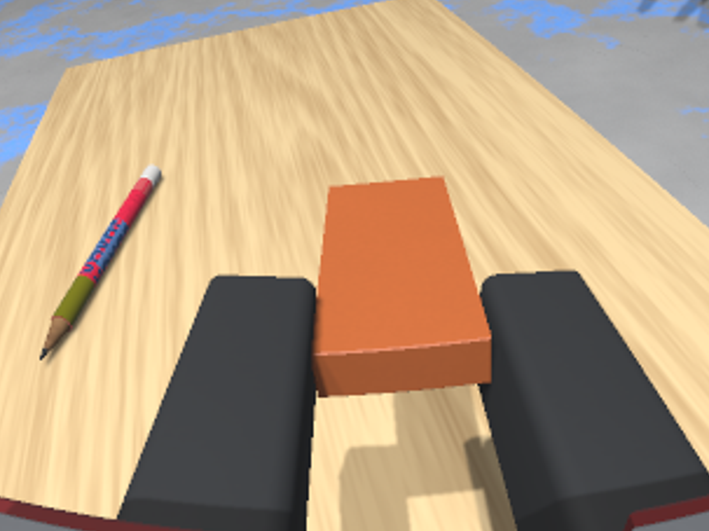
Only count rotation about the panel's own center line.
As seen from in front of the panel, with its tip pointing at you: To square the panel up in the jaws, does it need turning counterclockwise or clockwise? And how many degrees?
Counterclockwise, 6°
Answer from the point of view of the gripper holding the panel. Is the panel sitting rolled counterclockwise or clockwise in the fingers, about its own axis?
Counterclockwise
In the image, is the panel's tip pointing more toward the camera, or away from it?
Away
